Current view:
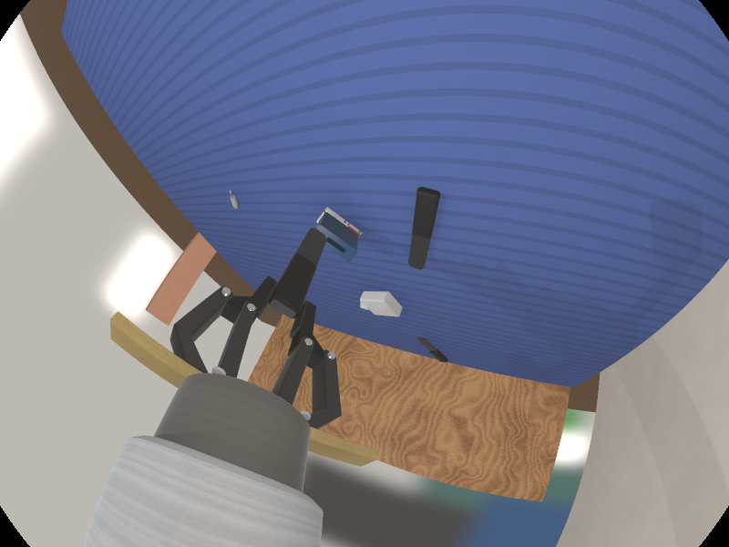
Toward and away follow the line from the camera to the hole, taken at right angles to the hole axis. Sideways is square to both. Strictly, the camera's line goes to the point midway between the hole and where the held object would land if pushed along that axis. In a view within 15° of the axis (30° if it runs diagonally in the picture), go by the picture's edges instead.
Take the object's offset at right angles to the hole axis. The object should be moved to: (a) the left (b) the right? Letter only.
b
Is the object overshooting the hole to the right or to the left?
left
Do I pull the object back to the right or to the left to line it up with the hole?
right
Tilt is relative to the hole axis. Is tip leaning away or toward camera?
toward
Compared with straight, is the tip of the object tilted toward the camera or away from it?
The tip is tilted 2° toward the camera.
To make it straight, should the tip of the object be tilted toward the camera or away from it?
The tip should be tilted 2° away from the camera.
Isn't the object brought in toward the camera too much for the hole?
Yes
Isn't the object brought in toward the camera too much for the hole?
Yes
